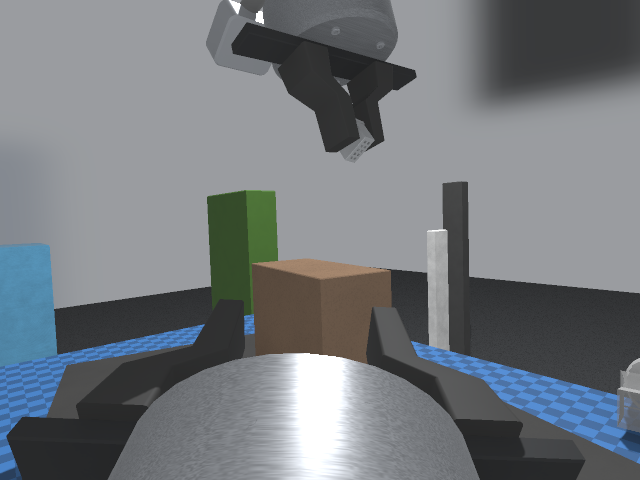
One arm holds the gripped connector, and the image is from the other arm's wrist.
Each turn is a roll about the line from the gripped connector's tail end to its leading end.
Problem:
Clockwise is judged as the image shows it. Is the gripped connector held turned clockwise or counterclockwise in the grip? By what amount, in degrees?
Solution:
10.0 deg clockwise
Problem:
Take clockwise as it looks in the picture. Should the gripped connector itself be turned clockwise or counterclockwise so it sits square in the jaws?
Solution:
Counterclockwise
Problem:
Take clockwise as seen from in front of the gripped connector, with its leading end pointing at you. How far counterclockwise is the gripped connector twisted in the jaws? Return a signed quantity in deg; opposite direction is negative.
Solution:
-10.0
